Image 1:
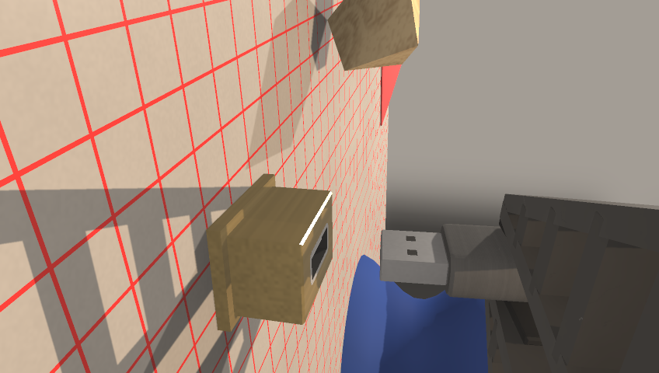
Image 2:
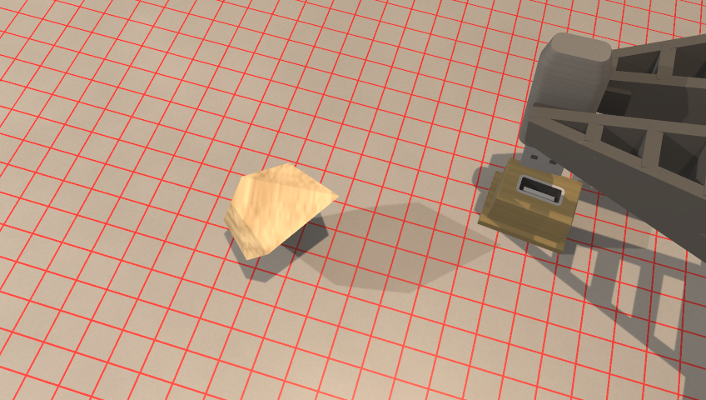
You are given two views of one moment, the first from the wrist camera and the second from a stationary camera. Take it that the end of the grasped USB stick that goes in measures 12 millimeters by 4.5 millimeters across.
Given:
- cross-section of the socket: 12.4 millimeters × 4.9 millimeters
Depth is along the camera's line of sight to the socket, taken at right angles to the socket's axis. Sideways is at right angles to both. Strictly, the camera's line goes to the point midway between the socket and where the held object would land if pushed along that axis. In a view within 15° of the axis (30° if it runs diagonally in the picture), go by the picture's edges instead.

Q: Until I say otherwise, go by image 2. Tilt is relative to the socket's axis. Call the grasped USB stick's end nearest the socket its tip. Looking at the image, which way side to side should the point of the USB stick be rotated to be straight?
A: Left

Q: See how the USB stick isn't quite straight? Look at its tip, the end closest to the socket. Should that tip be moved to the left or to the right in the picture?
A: Left

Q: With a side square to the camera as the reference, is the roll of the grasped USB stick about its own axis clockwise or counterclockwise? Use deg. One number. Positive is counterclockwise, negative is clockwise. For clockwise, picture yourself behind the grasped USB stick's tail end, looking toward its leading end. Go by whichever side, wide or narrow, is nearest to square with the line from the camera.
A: 2

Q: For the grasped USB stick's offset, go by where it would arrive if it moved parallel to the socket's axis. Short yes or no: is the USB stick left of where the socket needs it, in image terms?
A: Yes

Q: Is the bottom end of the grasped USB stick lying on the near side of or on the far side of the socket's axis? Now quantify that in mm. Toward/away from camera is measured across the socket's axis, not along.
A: far side, 0.3 mm

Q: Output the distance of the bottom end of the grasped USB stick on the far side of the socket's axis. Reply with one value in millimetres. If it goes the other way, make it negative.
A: 0.3
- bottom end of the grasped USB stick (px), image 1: (380, 253)
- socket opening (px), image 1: (319, 252)
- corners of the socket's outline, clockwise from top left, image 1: (326, 226), (327, 248), (311, 281), (311, 257)
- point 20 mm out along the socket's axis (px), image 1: (427, 263)
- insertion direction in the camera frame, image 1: [-0.98, -0.07, 0.21]
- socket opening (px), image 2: (540, 189)
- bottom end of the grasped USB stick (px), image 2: (541, 164)
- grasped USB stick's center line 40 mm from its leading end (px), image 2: (573, 69)
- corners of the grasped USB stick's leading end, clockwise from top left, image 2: (522, 153), (564, 164), (560, 176), (519, 165)
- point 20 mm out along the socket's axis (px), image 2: (561, 154)
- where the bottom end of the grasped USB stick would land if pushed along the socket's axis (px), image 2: (530, 183)
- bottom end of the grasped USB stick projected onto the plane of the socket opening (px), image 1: (323, 248)

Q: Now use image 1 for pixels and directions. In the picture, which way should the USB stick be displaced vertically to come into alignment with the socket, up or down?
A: Down

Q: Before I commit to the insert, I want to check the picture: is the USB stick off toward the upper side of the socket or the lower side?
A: It's off toward the upper side in the picture.
